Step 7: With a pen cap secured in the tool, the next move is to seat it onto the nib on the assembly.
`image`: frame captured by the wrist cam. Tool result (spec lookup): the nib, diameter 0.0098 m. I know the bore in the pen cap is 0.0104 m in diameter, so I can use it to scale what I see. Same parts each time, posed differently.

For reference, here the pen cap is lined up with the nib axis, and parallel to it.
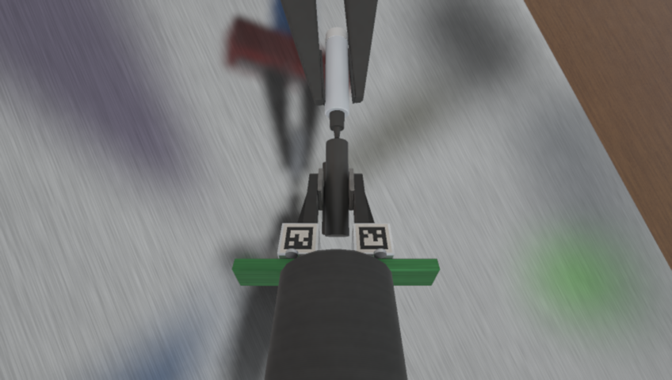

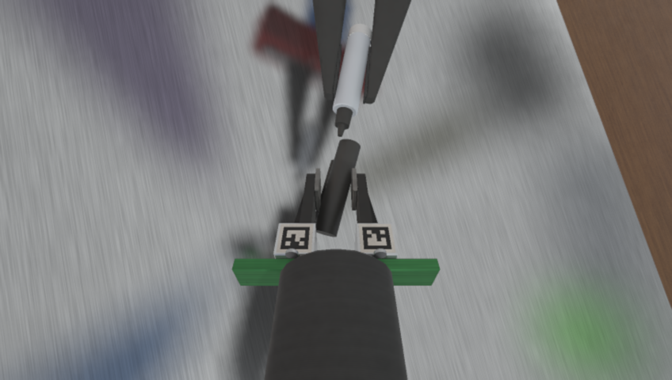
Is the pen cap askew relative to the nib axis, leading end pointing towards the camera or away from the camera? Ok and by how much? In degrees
0 degrees
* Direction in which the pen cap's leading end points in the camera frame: [0.26, -0.92, 0.28]

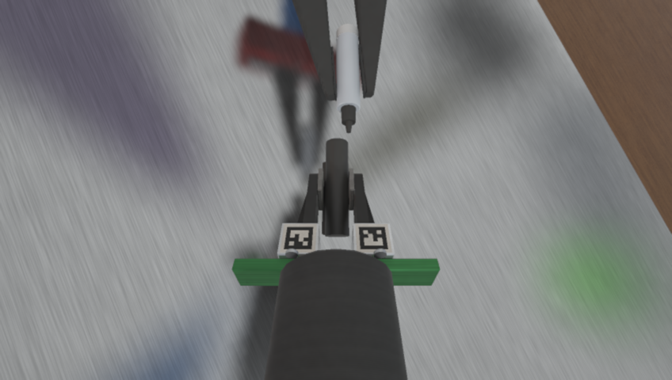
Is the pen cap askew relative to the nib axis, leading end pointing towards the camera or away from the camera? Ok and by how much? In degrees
0 degrees
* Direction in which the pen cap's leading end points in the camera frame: [0.00, -0.96, 0.26]

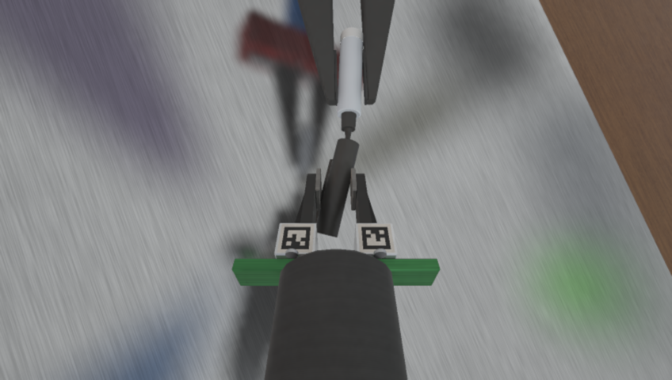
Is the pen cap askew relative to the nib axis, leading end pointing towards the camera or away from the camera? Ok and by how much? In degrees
Towards, 3 degrees
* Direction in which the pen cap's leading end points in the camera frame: [0.24, -0.95, 0.19]

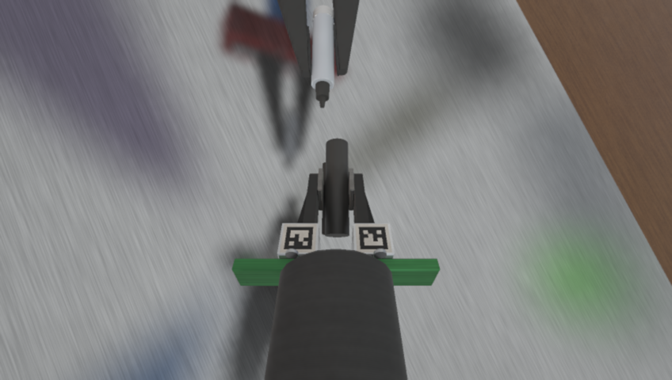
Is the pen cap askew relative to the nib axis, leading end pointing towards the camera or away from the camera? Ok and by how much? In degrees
Away, 2 degrees
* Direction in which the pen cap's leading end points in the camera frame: [0.00, -0.95, 0.30]
